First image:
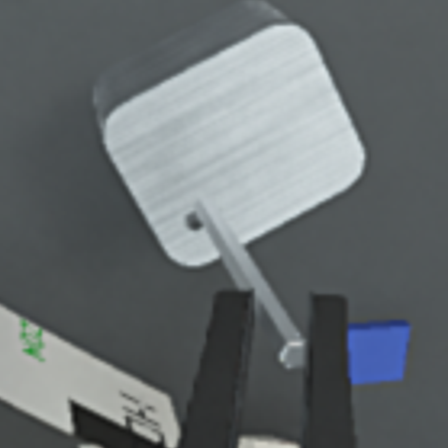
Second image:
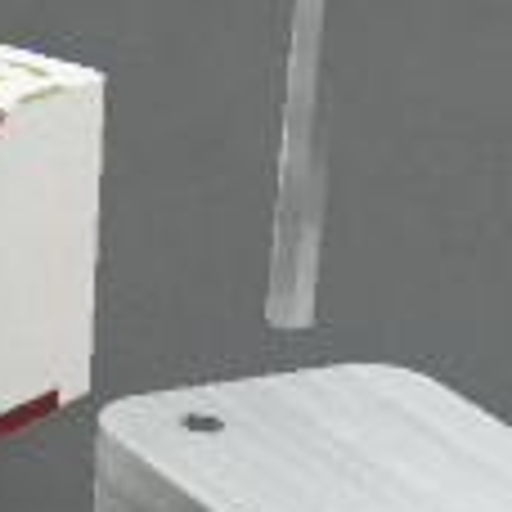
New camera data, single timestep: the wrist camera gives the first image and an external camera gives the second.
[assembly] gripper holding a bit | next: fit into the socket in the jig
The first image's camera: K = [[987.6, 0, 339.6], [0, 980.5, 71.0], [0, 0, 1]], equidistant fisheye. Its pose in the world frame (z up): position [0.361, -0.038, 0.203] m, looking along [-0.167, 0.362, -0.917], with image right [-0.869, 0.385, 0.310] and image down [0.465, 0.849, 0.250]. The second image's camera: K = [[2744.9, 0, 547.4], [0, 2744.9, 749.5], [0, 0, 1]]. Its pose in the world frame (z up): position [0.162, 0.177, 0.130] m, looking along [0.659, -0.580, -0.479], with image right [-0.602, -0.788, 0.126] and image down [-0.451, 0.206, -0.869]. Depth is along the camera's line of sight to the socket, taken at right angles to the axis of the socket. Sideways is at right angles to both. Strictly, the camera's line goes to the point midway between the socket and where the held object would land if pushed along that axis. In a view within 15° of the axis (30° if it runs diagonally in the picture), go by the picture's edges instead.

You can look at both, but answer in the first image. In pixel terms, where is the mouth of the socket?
x=195, y=221
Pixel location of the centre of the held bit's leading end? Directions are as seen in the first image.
x=205, y=206
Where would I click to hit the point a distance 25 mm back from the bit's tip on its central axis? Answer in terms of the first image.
x=239, y=263
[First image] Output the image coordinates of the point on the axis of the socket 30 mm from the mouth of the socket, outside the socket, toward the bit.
x=227, y=289
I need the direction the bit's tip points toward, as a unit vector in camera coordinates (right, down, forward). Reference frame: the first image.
[-0.34, -0.24, 0.91]
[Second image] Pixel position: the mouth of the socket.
x=202, y=423
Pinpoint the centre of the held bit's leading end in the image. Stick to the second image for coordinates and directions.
x=288, y=321
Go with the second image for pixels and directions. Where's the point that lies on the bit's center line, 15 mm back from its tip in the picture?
x=303, y=167
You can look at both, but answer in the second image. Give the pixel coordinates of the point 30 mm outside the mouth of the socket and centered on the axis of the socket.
x=224, y=113
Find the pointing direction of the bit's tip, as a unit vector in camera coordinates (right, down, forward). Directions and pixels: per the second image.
[-0.14, 0.85, 0.51]
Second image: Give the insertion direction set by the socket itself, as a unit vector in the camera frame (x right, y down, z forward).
[-0.13, 0.87, 0.48]
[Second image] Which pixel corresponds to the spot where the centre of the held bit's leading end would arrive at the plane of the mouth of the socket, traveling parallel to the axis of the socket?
x=279, y=426
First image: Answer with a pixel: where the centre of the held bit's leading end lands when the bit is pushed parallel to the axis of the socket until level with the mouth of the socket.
x=194, y=186
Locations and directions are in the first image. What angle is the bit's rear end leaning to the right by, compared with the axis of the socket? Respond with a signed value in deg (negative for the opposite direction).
2
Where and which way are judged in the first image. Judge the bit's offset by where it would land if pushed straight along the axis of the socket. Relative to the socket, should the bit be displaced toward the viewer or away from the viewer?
Away from the viewer
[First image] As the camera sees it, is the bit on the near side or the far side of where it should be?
the near side
